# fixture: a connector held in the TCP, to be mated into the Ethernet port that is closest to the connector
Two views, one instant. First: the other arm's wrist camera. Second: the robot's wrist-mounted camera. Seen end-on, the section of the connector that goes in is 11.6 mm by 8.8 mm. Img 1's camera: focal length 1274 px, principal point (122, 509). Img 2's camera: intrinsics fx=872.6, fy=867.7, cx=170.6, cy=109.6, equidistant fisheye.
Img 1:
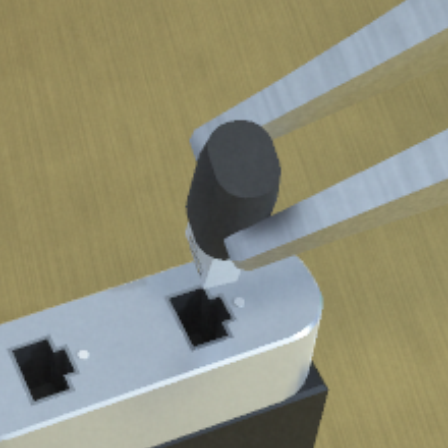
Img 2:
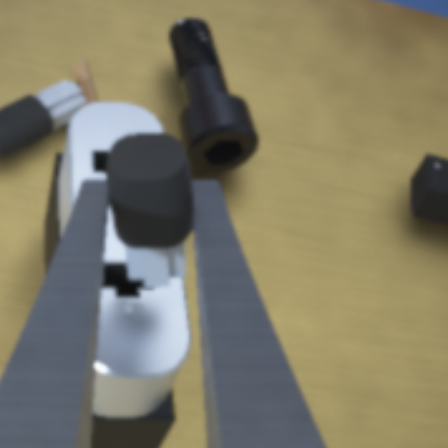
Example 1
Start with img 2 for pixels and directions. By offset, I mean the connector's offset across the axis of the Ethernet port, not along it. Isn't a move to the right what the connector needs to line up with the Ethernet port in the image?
No
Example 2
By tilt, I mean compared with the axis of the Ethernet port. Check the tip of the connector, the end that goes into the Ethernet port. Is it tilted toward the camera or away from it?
Away from it
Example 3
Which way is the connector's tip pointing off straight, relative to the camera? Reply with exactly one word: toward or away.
away
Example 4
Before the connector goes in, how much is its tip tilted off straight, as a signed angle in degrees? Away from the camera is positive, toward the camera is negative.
+4.7°
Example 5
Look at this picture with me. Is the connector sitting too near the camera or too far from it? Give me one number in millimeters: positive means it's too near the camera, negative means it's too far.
+2.1 mm
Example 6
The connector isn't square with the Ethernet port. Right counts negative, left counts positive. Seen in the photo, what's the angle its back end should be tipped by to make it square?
-13.6°
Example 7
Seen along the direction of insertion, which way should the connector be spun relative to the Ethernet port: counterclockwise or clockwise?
It should be spun counterclockwise.
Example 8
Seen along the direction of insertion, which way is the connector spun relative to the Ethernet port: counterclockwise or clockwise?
It's spun clockwise.
